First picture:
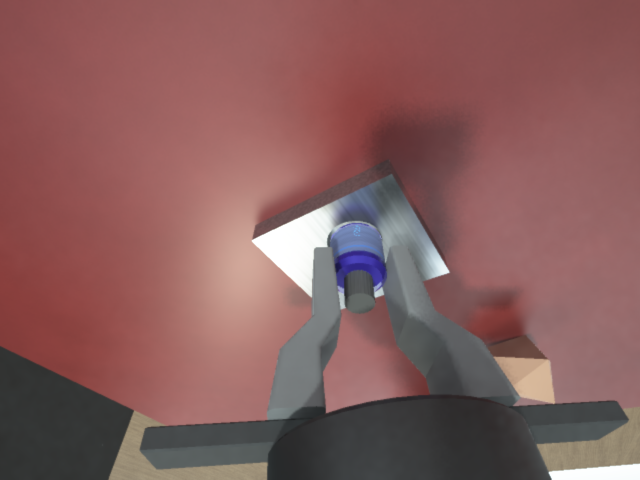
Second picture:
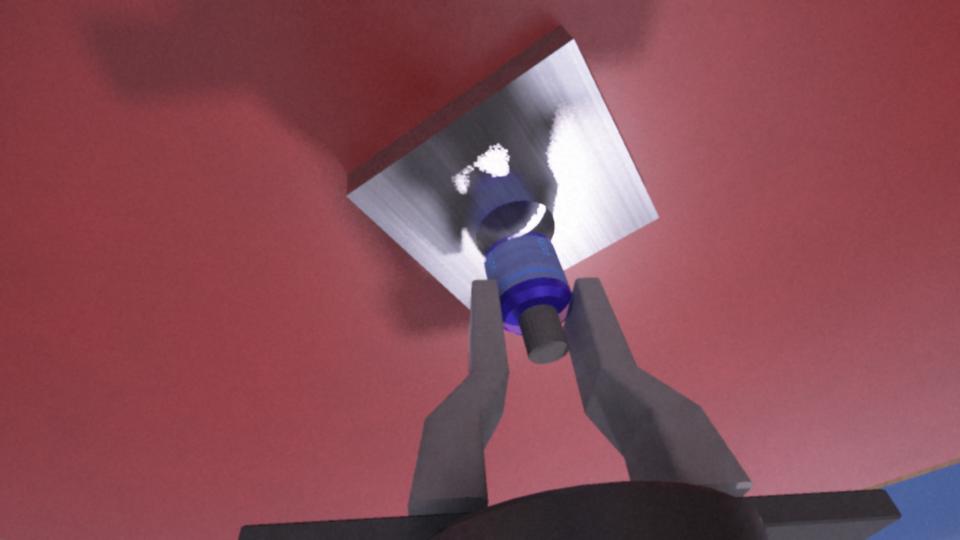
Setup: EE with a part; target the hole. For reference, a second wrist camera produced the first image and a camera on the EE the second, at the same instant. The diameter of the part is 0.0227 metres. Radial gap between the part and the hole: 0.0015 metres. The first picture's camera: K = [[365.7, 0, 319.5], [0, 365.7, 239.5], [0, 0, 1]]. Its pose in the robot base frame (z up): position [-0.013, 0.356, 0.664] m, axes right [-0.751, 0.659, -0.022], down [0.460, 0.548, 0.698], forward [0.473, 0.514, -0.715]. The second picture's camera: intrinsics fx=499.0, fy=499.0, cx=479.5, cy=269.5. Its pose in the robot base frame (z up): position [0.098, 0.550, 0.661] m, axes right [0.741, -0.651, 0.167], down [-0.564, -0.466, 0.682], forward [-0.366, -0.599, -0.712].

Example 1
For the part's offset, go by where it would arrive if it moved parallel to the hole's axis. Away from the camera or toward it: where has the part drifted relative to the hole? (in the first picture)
Toward it

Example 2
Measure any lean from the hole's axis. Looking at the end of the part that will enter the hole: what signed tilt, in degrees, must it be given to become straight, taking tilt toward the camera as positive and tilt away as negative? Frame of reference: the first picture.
5°

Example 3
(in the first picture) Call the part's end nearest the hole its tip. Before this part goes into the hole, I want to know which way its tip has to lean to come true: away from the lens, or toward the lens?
Toward the lens

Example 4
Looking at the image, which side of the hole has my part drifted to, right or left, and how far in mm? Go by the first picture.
Right, 0.6 mm

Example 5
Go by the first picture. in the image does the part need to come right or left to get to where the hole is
left

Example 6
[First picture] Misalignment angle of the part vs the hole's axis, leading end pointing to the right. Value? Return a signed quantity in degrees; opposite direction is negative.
0

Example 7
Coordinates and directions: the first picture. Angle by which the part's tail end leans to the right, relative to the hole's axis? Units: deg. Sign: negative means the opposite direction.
0

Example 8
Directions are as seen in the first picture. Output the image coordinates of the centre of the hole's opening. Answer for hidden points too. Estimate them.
(354, 241)

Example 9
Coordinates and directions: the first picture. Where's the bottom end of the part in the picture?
(355, 240)

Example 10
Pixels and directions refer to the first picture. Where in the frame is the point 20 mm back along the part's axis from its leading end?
(357, 271)

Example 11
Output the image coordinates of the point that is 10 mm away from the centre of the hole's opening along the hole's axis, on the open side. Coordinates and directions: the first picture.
(355, 257)

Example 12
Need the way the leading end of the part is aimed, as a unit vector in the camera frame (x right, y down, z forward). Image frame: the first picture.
[0.03, -0.63, 0.78]

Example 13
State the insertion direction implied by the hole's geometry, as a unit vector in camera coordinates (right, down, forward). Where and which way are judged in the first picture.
[0.02, -0.70, 0.72]

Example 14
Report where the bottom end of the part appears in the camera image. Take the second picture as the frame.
(517, 253)

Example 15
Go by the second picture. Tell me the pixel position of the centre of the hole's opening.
(516, 234)

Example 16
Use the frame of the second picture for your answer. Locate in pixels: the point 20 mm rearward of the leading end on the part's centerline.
(533, 303)

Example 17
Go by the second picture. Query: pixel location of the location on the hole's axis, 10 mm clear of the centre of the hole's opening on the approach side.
(523, 255)

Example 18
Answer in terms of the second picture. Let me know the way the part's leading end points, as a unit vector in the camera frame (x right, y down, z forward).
[-0.18, -0.74, 0.64]

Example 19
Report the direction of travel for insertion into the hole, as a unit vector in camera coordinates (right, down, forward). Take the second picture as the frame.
[-0.17, -0.68, 0.71]

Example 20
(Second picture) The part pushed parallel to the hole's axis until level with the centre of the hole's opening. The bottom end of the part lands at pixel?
(515, 245)

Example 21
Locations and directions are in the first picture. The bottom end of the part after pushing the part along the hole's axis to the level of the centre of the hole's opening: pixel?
(355, 234)

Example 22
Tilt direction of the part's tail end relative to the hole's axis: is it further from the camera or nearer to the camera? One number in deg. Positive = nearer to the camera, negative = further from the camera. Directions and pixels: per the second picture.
-5

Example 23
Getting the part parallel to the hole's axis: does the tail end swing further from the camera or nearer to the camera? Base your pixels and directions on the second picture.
nearer
